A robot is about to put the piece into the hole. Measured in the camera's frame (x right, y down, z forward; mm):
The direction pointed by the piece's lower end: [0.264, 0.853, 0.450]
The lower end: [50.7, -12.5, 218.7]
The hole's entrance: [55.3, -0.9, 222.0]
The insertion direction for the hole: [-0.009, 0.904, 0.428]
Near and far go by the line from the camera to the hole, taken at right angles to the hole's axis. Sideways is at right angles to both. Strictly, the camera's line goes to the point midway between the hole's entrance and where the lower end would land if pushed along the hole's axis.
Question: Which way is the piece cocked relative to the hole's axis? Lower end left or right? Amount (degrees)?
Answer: Right, 15°

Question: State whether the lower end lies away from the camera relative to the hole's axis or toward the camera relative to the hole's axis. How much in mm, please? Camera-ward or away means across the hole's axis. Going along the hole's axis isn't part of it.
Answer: Away, 0.7 mm

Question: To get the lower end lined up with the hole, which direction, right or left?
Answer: Right

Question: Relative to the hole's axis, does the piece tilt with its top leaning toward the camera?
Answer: Yes
